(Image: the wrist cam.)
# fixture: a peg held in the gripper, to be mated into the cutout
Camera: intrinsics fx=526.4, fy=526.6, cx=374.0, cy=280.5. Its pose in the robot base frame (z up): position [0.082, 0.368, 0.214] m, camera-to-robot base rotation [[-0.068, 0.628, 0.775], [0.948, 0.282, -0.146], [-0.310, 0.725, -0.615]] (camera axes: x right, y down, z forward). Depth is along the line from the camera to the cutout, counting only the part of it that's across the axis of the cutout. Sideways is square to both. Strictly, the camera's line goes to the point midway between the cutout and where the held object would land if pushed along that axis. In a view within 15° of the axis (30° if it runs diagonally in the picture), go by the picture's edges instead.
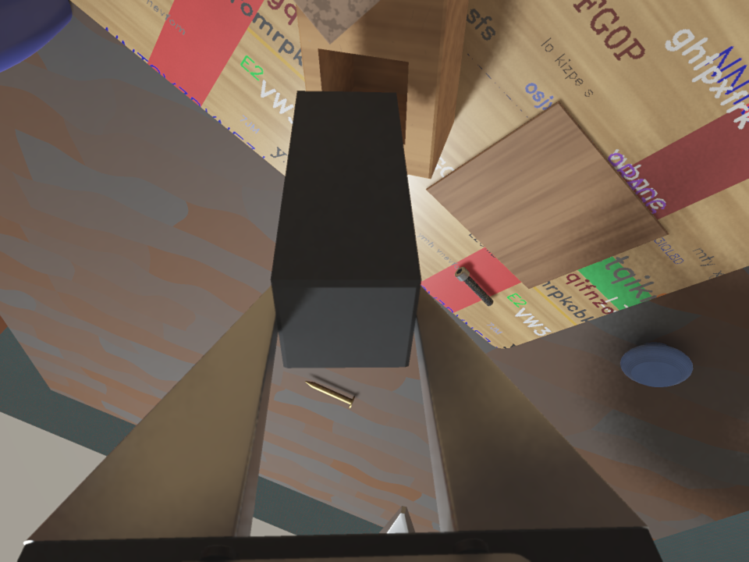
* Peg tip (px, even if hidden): (346, 134)
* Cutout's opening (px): (363, 98)
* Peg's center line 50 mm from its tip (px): (346, 227)
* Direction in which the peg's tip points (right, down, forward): [-0.04, -0.72, 0.69]
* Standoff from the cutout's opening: 22.5 mm
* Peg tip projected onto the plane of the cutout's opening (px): (367, 100)
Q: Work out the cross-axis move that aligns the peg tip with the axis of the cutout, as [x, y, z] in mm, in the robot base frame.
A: [-0.4, -1.6, 0.0]
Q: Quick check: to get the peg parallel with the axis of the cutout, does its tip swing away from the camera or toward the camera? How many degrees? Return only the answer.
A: Toward, 13°
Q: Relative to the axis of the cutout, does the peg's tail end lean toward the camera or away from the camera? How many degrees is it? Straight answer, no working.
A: Toward, 13°
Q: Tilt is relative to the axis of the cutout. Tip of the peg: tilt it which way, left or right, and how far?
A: 16° to the right
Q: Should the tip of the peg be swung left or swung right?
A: It should be swung right.
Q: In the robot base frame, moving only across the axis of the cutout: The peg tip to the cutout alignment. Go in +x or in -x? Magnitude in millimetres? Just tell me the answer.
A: -x, 0.4 mm
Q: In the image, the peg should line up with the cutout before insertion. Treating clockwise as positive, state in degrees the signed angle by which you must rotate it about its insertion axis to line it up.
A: -2°
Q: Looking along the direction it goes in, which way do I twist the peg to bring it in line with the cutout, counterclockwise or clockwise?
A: Twist it 2° counterclockwise.
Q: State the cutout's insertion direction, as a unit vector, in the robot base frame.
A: [0.00, 0.00, -1.00]
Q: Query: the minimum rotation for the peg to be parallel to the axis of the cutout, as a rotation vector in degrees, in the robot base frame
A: [20, 5, 0]
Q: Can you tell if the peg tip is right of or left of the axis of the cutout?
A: Right
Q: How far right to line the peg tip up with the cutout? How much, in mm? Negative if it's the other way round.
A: -1.6
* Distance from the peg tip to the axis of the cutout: 1.6 mm
